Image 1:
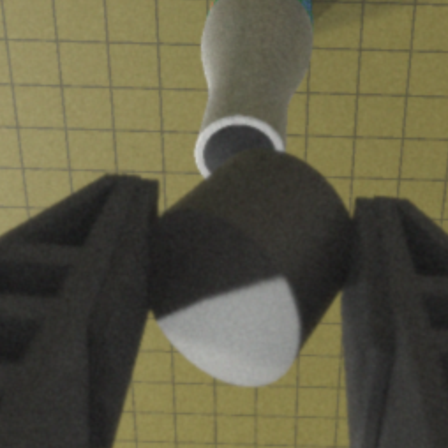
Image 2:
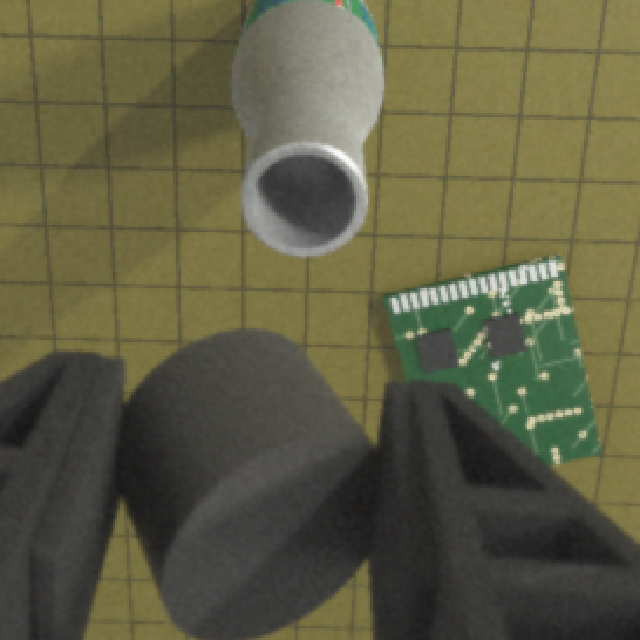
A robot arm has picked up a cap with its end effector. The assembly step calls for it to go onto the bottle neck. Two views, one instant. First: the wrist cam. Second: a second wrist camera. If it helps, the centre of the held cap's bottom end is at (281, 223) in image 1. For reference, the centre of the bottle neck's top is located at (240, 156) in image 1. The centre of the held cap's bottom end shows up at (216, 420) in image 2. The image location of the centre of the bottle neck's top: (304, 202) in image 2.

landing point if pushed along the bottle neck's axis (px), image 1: (287, 109)
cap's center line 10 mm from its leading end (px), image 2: (262, 502)
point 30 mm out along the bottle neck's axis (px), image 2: (299, 366)
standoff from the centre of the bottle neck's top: 26.2 mm
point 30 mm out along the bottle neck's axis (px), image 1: (217, 305)
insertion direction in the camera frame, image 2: [0.01, -0.33, 0.94]
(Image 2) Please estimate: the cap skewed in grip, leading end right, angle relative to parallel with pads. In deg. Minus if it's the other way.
-28
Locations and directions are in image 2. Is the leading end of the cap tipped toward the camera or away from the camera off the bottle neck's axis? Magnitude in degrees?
toward, 1 degree
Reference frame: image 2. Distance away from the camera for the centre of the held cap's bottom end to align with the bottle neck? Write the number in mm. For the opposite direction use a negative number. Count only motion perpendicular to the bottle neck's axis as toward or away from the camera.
-9.3
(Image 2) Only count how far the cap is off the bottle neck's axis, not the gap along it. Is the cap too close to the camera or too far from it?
Too far
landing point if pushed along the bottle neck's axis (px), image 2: (240, 268)
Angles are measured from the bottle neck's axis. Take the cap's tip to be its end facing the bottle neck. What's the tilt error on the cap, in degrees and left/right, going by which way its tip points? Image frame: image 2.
28° left
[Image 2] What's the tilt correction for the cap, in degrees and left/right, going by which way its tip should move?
28° right
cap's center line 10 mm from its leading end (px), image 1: (235, 274)
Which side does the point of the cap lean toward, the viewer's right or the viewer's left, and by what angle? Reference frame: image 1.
The viewer's right, 28°
